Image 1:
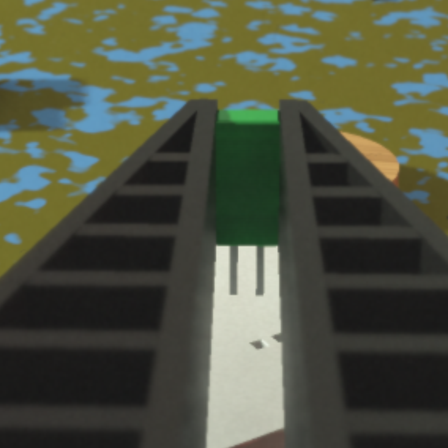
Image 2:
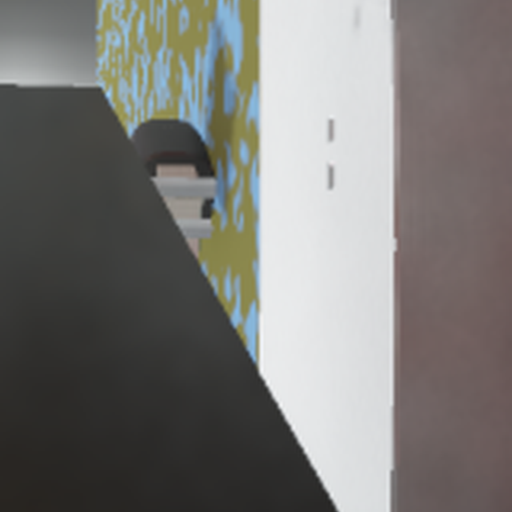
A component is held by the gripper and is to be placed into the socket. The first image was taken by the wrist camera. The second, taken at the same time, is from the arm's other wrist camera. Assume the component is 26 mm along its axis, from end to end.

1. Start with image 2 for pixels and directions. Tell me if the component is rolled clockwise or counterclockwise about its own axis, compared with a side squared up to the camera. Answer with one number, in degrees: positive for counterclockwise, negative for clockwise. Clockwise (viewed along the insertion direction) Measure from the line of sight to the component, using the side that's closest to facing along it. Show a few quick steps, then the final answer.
Across its tip, its midline runs from (210, 235) to (215, 181)
Square to the camera, that would run from (212, 239) to (213, 177)
So it's rolled about 31° clockwise
Final answer: -31
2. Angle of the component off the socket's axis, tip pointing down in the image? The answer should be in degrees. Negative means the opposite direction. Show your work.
Tip at (212, 208)
10 mm back along its center line: (75, 206)
If it were straight, that would be at (75, 206)
The difference has a component of 0.0 px up in the image
At about 13.77 px/mm, that's 0.0 / 13.77 = 0.0 mm
Its back end leans asin(0.0 / 10) = 0° that way
Final answer: 0
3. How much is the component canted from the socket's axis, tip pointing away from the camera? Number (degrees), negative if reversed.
0
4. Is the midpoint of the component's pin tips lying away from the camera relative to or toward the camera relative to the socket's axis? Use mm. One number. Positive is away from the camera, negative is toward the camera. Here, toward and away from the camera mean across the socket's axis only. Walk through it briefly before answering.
Image 2: tip at (212, 208), socket at (331, 152)
Image 1: tip at (246, 293), socket at (270, 340)
Let g be the gap along the axis, d the offset away from image 2's camera, and s the offset downward in image 2
s ≈ 4.2 mm
In image 2 it looks 8.5 mm out along the axis: 0.98 g + 0.21 d = 8.5
In image 1 it looks -3.2 mm across the axis (right is positive): -0.51 d - 0.86 s = -3.2
Solving: g = 8.8 mm, d = -0.8 mm
Final answer: -0.8
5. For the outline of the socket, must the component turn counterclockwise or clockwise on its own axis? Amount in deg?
Counterclockwise, 32°
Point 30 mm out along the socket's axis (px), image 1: (273, 140)
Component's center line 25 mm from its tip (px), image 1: (248, 118)
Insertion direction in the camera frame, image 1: [0.00, 0.92, 0.39]
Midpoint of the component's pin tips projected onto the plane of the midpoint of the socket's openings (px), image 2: (332, 208)
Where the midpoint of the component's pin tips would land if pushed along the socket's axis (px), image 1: (246, 350)
